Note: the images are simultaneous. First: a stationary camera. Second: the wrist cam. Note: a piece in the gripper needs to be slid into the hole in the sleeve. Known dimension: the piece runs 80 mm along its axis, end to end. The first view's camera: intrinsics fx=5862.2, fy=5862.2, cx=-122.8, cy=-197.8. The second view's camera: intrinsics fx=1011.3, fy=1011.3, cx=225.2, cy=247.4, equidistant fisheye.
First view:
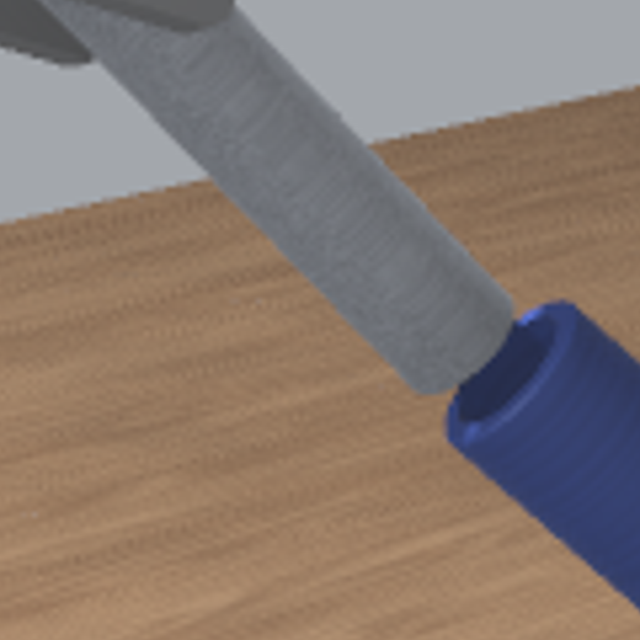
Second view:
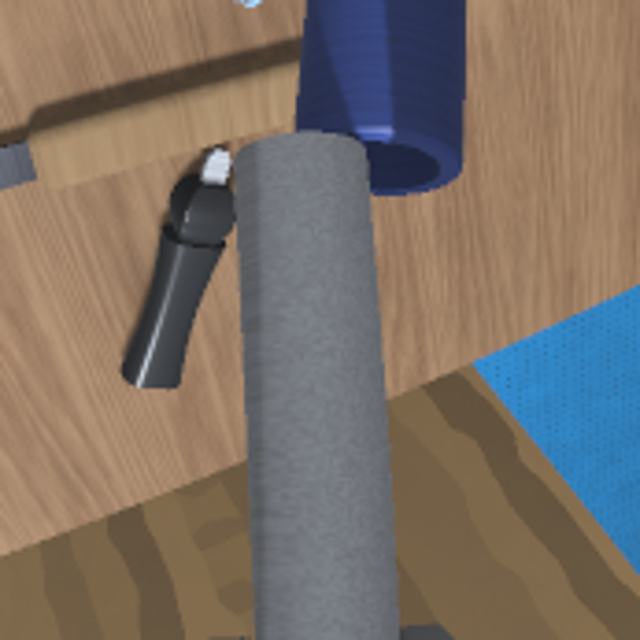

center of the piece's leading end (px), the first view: (462, 343)
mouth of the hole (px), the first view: (507, 369)
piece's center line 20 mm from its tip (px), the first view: (319, 193)
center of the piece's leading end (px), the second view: (299, 157)
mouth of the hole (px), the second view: (376, 166)
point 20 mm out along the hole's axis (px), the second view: (360, 376)
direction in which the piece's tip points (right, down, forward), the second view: [-0.04, -0.96, 0.27]
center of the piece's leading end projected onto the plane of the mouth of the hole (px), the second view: (301, 139)
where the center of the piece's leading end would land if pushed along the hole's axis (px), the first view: (475, 355)

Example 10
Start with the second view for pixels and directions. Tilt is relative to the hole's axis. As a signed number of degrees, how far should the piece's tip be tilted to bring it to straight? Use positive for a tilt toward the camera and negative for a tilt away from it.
-2°

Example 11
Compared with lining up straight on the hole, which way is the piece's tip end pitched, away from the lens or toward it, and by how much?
Toward the lens, 2°

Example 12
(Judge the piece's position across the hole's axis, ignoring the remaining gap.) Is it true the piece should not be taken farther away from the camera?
No

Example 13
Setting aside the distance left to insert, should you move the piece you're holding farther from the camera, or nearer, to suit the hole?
Farther

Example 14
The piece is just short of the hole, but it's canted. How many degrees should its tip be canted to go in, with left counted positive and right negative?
-9°
